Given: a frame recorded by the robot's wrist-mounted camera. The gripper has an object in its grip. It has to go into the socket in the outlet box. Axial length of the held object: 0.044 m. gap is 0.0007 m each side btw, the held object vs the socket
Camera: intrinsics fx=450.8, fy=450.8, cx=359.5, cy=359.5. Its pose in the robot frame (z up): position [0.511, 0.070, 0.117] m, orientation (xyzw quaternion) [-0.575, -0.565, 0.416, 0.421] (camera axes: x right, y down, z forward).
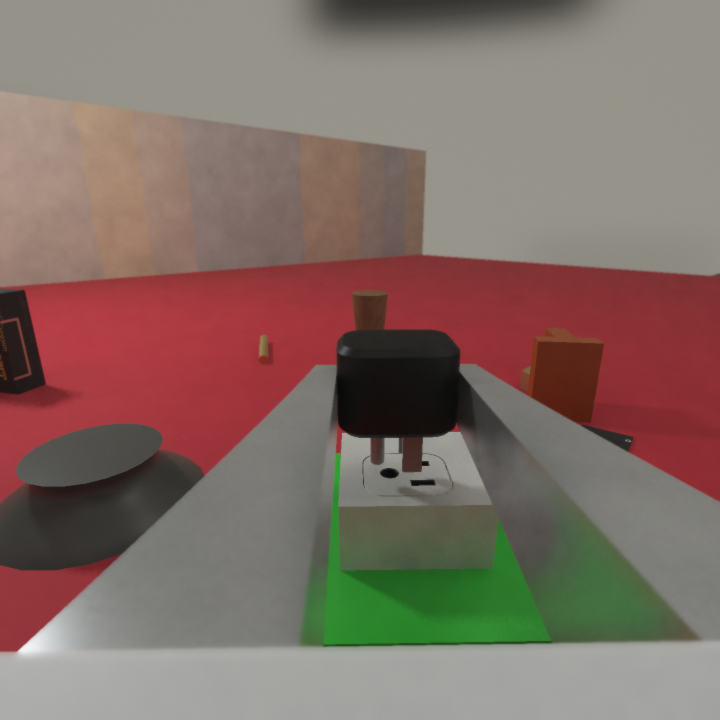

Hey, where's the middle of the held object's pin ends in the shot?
[394, 461]
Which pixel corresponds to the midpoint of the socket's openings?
[405, 472]
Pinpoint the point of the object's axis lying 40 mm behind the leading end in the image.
[396, 349]
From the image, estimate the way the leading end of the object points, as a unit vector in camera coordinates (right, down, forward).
[0.01, 0.95, 0.30]
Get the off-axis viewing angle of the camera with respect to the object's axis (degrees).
60 degrees
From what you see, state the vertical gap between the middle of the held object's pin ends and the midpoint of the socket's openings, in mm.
7 mm
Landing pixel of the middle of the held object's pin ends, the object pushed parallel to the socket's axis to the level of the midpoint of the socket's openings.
[394, 480]
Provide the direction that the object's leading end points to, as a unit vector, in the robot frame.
[0.00, 0.00, -1.00]
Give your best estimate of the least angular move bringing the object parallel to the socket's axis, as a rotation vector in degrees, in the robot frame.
[0, 0, 0]
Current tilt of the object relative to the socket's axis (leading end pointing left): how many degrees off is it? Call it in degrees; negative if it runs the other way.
0
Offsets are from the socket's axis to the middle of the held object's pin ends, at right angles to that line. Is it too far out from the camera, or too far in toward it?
Too far in toward the camera, 6 mm.
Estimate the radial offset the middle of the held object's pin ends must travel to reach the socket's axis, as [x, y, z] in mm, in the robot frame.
[-5.0, 4.7, 0.0]
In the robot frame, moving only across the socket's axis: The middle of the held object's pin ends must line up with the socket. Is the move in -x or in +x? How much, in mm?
-x, 5 mm
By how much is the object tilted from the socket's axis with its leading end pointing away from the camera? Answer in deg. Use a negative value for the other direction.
0
